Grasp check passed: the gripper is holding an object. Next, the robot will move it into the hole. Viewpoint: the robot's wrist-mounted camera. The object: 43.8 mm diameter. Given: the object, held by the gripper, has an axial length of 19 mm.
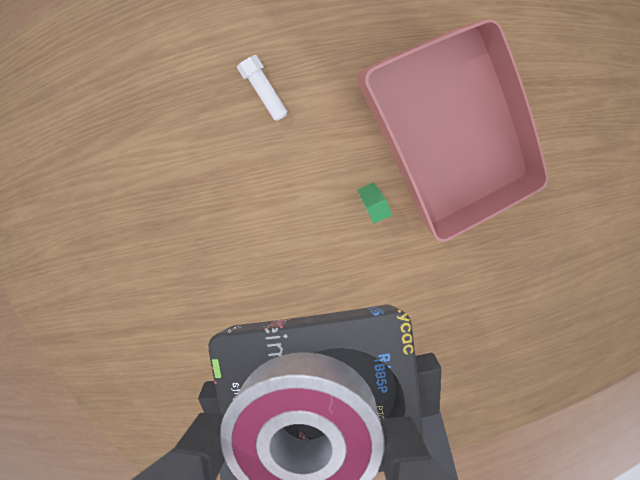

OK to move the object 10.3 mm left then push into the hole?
Not yet. That move goes the wrong way. Swing the object's back end 5° toward the camera, pivoting on its leading end. Move the object 10.3 mm right. Then slide it straight in.
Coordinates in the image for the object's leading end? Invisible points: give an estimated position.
(306, 417)
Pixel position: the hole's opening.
(339, 411)
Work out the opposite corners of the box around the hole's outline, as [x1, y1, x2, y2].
[272, 348, 405, 467]
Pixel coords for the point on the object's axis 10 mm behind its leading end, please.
(303, 433)
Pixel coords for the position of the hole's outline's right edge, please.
(404, 412)
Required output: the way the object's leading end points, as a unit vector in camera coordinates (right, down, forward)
[0.04, 0.00, 1.00]
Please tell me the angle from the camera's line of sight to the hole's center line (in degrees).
22°
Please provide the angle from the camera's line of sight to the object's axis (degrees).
28°
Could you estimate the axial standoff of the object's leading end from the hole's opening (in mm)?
7.5 mm
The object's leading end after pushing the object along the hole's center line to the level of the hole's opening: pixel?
(307, 409)
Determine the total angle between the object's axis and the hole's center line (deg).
5°
